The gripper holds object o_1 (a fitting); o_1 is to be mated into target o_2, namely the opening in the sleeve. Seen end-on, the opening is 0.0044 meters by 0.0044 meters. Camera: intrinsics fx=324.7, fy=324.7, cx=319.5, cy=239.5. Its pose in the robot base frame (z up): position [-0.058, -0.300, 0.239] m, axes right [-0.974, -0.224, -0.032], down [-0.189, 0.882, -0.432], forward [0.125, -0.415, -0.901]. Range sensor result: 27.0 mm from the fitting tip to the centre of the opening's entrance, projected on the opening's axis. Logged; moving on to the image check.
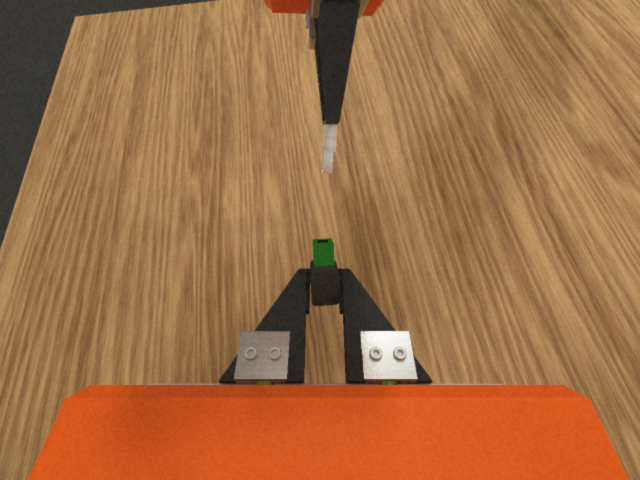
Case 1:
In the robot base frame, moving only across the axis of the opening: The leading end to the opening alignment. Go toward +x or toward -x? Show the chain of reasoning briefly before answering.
Move to the right ≈ -2.6 mm, along [-0.97, -0.25, 0.00]
Move away from the viewer ≈ -1.1 mm, along [0.16, -0.62, -0.77]
x: -2.6 × -0.97 + -1.1 × 0.16 = 2.3 mm
Answer: +x

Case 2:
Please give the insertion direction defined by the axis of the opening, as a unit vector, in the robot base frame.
[-0.19, 0.75, -0.64]

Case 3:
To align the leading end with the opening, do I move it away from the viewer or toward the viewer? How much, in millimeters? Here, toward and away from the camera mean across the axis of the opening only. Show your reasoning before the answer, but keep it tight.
Leading end at [327, 172], opening at [322, 241]
Gap along the axis ≈ 27.0 mm
Pushed straight in, it lands at [329, 240]
Its miss has a component of 0.7 px away from the viewer
Scale that way ≈ 0.61 px/mm
Offset = 0.7 / 0.61 = 1.1 mm
Answer: Toward, 1.1 mm

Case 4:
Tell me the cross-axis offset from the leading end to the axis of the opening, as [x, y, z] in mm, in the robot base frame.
[2.3, 1.3, 0.8]

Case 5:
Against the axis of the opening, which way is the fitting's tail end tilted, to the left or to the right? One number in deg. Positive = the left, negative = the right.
-6

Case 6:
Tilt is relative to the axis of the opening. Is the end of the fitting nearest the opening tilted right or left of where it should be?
left

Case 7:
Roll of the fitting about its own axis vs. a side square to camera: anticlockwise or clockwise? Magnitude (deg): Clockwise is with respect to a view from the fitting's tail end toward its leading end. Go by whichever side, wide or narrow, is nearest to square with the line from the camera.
Hard to tell from this view: somewhere between 5° clockwise and 42° anticlockwise. I'd look again from closer, or from another side.

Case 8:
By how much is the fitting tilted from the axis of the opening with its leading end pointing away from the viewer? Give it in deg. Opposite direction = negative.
5

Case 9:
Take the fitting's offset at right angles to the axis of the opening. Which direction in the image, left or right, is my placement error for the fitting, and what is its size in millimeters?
Right, 2.6 mm

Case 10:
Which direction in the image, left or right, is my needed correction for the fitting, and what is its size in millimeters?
Left, 2.6 mm
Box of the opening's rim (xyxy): [317, 239, 328, 242]
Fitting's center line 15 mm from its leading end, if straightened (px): [325, 131]
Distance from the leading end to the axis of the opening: 2.8 mm
